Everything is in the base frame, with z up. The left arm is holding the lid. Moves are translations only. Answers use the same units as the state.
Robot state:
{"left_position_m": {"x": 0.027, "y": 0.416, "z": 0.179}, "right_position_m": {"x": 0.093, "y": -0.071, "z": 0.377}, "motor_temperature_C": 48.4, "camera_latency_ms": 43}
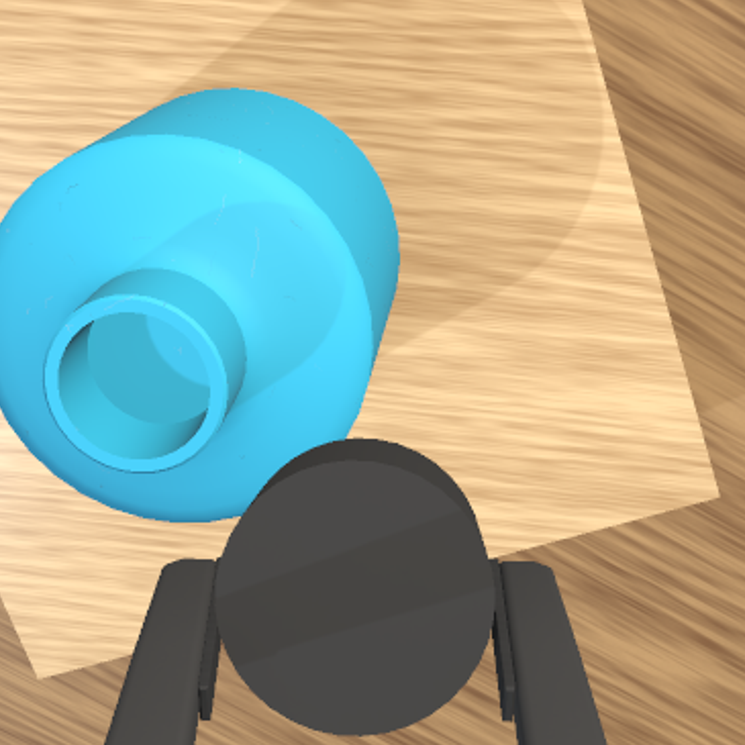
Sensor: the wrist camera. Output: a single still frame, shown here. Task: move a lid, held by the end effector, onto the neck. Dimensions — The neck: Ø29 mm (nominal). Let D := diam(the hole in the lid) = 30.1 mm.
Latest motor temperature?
48.4 C
